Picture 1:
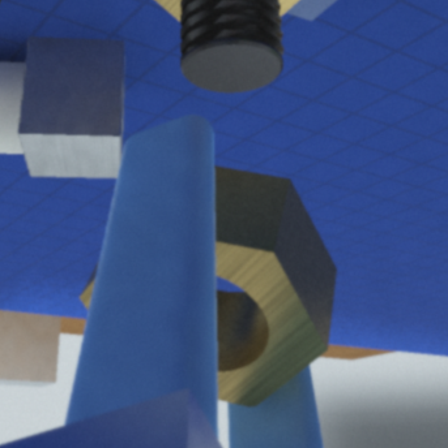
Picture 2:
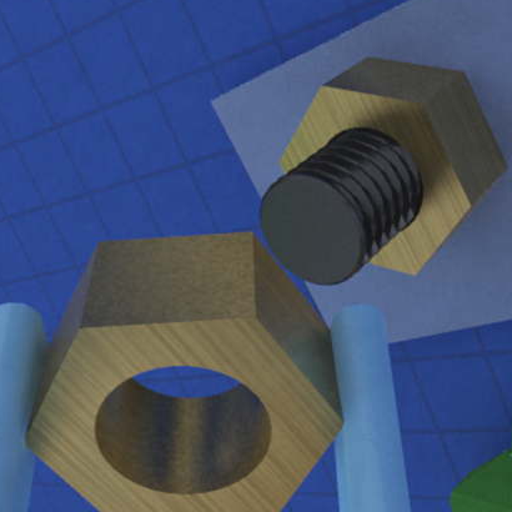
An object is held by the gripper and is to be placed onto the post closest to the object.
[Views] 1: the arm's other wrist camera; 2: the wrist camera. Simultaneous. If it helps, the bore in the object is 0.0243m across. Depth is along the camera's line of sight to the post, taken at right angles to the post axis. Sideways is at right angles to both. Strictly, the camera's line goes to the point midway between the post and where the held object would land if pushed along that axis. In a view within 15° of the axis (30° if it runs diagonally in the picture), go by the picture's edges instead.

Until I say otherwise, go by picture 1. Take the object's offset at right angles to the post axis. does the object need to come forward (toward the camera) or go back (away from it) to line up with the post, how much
back, 2 mm
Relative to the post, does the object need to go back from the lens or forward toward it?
Back from the lens, 2 mm.
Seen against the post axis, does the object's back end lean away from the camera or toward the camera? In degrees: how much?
33° toward
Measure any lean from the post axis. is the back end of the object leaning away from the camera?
no
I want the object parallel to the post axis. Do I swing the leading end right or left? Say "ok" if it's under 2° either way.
Left
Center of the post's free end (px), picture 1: [232, 70]
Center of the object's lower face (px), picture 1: [224, 246]
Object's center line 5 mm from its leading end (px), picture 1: [218, 263]
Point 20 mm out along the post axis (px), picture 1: [235, 152]
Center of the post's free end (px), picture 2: [308, 233]
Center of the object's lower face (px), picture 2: [189, 339]
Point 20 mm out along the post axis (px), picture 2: [249, 282]
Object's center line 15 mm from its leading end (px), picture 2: [185, 406]
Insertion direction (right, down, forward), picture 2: [0.55, -0.44, 0.70]
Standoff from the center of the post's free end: 41 mm
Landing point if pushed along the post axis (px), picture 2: [321, 228]
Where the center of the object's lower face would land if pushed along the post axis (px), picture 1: [219, 67]
